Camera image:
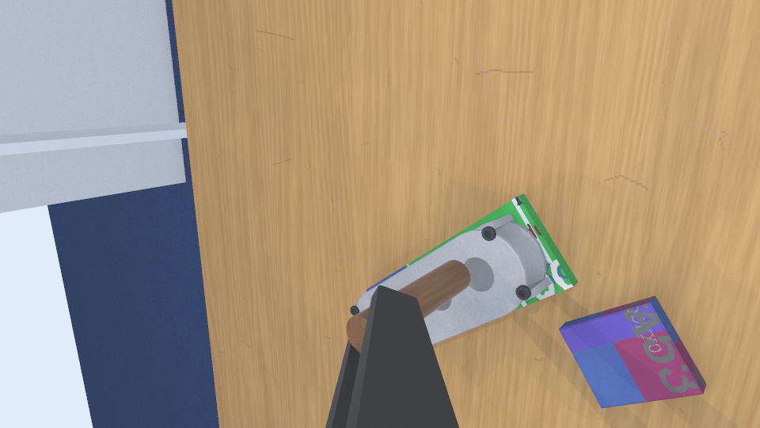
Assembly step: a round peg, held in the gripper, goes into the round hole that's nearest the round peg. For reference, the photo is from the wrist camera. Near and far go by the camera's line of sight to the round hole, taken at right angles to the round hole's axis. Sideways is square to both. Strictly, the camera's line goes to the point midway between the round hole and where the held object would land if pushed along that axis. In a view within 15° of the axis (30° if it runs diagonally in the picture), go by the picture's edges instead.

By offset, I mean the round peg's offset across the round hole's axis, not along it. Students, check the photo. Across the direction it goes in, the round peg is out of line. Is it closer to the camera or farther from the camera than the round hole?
Farther
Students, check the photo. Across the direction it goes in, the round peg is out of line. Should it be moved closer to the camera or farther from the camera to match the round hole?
Closer
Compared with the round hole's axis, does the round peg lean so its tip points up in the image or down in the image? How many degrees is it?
Up, 2°
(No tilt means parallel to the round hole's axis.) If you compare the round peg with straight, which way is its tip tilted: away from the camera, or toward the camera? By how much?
Away from the camera, 3 degrees
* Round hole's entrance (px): (477, 274)
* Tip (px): (455, 275)
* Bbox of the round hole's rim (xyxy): [462, 257, 494, 291]
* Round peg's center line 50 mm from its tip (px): (379, 324)
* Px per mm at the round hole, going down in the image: 2.5
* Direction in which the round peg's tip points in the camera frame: [0.61, -0.21, 0.76]
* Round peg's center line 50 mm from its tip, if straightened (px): (371, 322)
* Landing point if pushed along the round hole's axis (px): (470, 267)
